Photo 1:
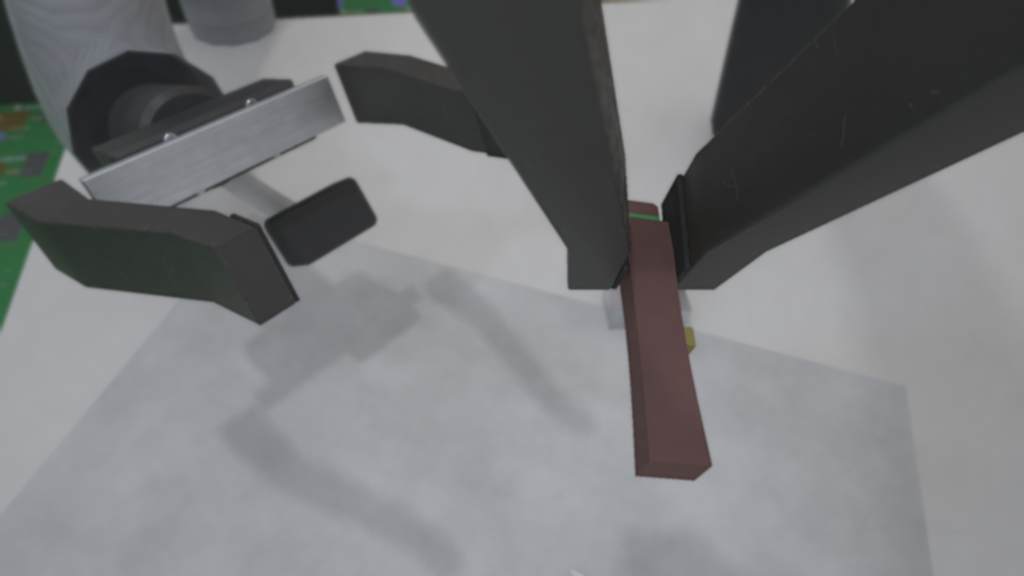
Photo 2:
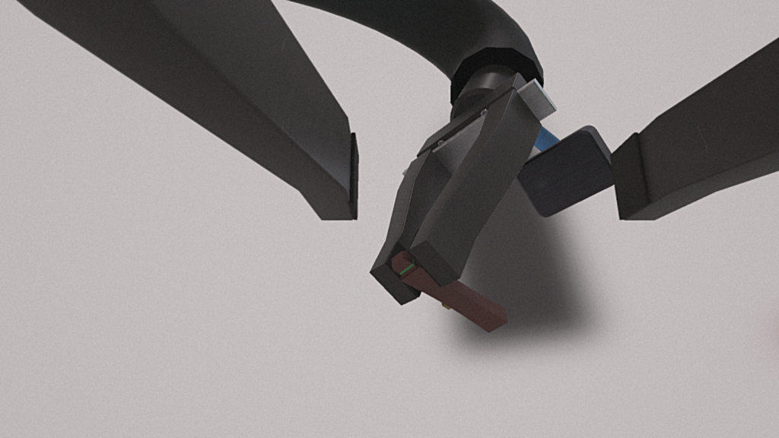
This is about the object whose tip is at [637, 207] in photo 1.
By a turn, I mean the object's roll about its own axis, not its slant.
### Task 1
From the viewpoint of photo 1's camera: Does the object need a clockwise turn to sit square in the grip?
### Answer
No
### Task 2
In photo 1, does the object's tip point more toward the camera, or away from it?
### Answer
Away
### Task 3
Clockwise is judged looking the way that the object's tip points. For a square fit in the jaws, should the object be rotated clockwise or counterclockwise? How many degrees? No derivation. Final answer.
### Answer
9° counterclockwise
